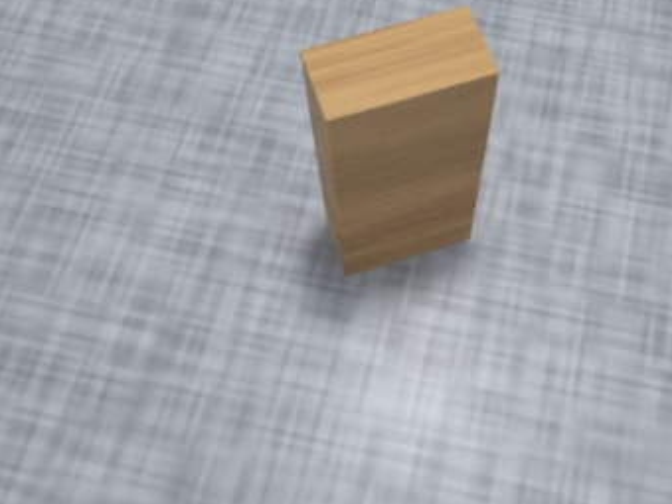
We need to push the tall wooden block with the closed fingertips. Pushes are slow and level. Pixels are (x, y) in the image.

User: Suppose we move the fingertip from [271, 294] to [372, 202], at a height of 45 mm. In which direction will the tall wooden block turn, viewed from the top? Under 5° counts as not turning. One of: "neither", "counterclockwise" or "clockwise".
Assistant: neither
